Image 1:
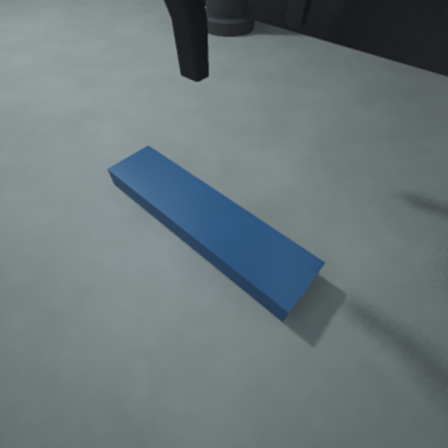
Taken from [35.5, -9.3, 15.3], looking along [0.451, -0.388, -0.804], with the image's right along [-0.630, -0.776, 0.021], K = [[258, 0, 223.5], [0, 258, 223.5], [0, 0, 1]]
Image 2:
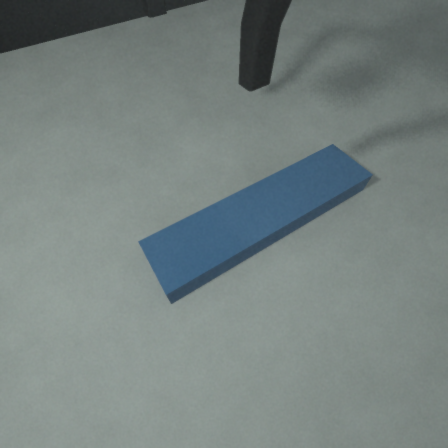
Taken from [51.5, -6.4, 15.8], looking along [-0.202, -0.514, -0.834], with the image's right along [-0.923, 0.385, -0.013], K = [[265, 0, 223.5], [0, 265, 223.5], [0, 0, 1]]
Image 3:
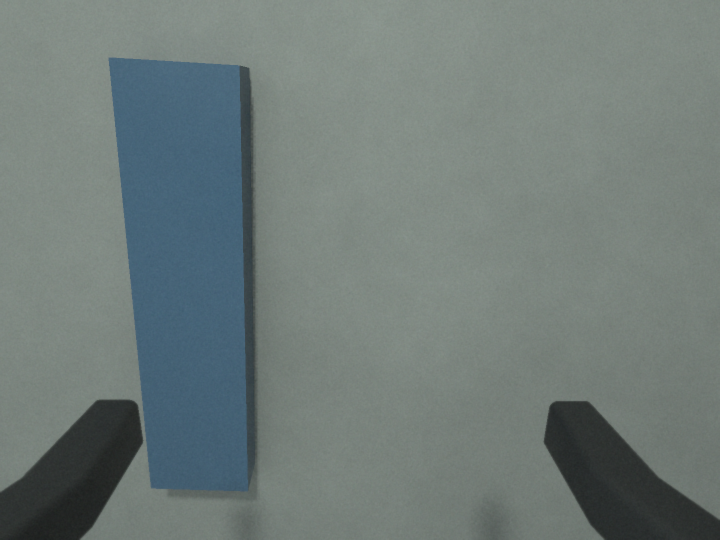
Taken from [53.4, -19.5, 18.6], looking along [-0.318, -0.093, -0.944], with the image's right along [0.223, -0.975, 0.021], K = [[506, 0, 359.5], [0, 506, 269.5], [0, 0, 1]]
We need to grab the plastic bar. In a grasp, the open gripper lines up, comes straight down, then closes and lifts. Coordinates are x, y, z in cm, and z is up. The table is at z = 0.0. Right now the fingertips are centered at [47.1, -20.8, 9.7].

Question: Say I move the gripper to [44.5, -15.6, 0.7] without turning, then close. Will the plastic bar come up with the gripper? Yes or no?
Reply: Yes

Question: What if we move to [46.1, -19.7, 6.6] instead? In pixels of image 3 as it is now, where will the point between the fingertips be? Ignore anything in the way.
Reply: [297, 372]

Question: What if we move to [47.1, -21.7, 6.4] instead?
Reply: [376, 352]

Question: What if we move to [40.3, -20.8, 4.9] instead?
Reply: [303, 501]

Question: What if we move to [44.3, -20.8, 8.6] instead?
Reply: [322, 485]

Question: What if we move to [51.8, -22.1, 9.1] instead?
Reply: [466, 211]

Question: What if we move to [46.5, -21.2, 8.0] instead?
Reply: [357, 400]
